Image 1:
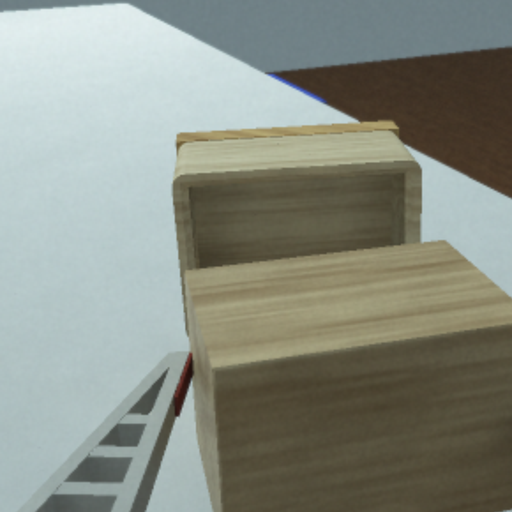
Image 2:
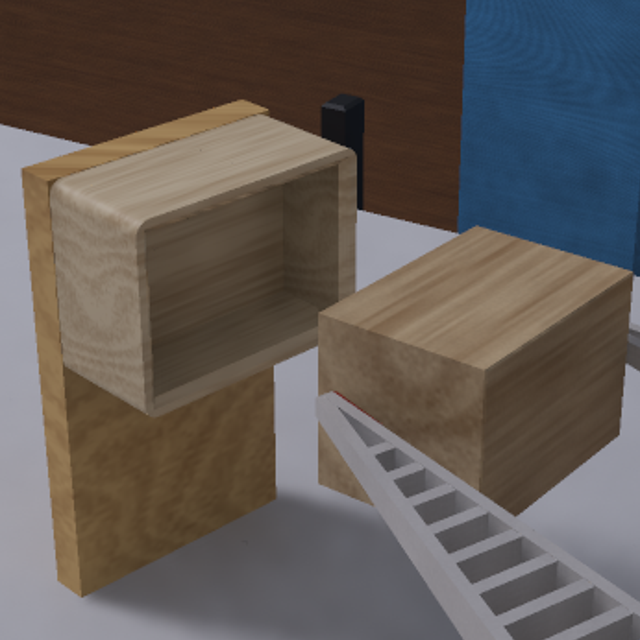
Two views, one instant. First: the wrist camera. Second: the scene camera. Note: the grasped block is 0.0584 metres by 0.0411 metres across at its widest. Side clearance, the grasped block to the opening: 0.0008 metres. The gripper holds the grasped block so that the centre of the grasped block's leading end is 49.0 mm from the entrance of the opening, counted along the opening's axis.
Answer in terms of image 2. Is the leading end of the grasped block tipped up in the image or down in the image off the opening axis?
Down
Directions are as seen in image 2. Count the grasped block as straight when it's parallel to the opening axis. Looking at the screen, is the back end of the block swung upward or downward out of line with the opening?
upward
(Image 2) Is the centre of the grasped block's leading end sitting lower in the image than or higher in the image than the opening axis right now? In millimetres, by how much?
0 mm
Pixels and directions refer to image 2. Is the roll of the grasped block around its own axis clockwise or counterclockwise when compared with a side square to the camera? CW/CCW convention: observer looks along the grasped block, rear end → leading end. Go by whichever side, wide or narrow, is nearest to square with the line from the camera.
Counterclockwise
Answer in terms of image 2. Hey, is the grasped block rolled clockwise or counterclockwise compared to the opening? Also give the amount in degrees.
1° clockwise
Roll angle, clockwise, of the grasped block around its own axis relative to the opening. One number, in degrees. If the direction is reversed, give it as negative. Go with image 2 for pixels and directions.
1
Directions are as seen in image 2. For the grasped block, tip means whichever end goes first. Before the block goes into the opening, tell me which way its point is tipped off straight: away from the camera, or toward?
Toward
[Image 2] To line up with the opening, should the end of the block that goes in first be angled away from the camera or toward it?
away
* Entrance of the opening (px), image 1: x=301, y=253
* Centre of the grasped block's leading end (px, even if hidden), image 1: x=320, y=338
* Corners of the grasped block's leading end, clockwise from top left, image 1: x=185, y=271, x=442, y=241, x=436, y=395, x=198, y=435
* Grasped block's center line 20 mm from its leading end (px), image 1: x=346, y=383
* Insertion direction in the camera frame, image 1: [-0.11, -0.35, 0.93]
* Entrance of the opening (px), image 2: x=254, y=280
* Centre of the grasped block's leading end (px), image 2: x=398, y=350
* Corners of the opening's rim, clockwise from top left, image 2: x=151, y=235, x=344, y=165, x=343, y=319, x=159, y=400
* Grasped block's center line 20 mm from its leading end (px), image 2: x=473, y=376
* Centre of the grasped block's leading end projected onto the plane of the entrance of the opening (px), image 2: x=252, y=280
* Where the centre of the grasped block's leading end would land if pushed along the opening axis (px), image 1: x=300, y=252
